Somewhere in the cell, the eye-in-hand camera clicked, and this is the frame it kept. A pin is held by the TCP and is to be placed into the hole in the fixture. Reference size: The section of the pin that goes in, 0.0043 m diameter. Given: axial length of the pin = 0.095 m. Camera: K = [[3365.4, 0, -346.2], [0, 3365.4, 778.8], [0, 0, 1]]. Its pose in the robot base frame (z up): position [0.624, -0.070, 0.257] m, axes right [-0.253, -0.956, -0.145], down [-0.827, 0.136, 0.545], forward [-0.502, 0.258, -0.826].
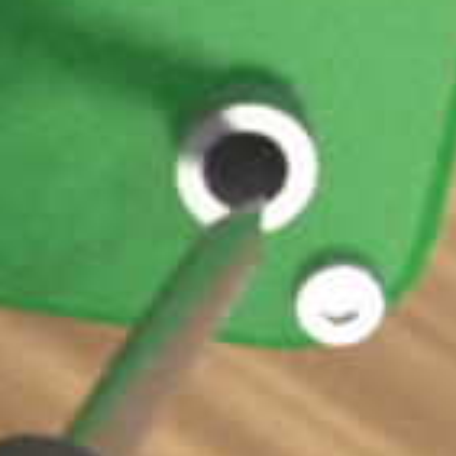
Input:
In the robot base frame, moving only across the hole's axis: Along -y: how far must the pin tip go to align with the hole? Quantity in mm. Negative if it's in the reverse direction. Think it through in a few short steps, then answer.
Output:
Move right ≈ -0.9 mm, along [-0.16, -0.99, 0.00]
Move farther from the camera ≈ -0.3 mm, along [-0.99, 0.16, 0.00]
y: -0.9 × -0.99 + -0.3 × 0.16 = 0.8 mm
So: -0.8
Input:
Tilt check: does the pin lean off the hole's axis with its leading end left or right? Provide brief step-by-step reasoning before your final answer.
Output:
Leading end at [260, 199]
20 mm back along its center line: [153, 362]
If it were straight, that would be at [262, 338]
The difference has a component of 109.6 px left
At about 17.31 px/mm, that's 109.6 / 17.31 = 6.3 mm
Its rear end leans asin(6.3 / 20) = 18° that way, so its leading end points right
So: right
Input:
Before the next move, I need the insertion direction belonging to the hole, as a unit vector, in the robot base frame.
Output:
[0.00, 0.00, -1.00]
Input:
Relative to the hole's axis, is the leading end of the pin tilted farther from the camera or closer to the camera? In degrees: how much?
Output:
closer, 6°
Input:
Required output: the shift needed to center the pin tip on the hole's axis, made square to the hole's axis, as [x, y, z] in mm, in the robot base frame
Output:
[0.4, 0.9, 0.0]
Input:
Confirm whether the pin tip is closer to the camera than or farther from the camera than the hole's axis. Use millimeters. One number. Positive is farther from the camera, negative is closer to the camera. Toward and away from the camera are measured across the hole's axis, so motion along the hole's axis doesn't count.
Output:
0.3
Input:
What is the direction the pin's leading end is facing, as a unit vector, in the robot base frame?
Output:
[0.04, -0.33, -0.94]
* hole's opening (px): [245, 170]
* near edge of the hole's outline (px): [245, 128]
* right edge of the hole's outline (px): [291, 168]
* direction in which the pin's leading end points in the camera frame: [0.44, -0.60, 0.67]
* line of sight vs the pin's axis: 34°
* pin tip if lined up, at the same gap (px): [245, 196]
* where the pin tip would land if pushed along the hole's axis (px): [260, 173]
